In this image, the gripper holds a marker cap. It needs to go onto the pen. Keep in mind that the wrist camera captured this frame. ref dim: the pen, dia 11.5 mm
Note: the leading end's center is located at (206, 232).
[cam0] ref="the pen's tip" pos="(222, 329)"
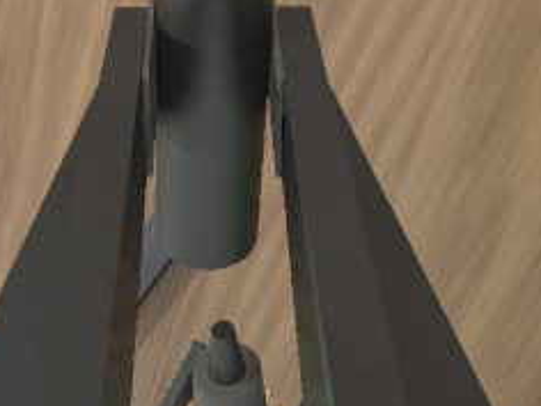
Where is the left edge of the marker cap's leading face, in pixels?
(154, 233)

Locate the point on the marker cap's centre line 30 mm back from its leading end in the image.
(212, 60)

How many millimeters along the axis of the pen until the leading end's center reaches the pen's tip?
15 mm

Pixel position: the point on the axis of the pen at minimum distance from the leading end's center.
(215, 253)

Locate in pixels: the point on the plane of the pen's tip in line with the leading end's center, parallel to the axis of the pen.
(214, 307)

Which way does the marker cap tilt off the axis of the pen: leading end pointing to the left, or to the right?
left

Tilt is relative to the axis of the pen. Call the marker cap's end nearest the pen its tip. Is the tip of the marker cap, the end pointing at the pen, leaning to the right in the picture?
No

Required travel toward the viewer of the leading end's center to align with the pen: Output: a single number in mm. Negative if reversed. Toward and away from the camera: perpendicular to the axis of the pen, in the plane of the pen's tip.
+4

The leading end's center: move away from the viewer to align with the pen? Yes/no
no
